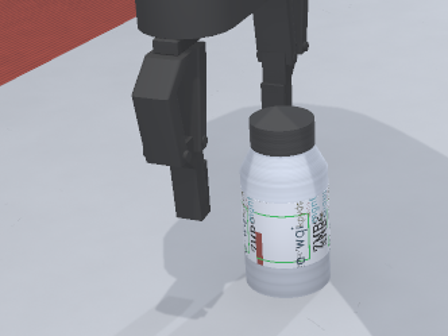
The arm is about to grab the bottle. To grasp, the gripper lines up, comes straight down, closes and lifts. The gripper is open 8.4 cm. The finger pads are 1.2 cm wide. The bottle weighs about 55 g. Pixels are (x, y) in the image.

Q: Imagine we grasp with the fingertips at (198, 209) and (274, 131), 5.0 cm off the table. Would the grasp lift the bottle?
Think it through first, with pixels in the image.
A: Way in: clear.
The fingers overlap it by 0.9 cm from their tips.
They meet a corner or a slope.
That's too steep for friction to hold.
Answer: No
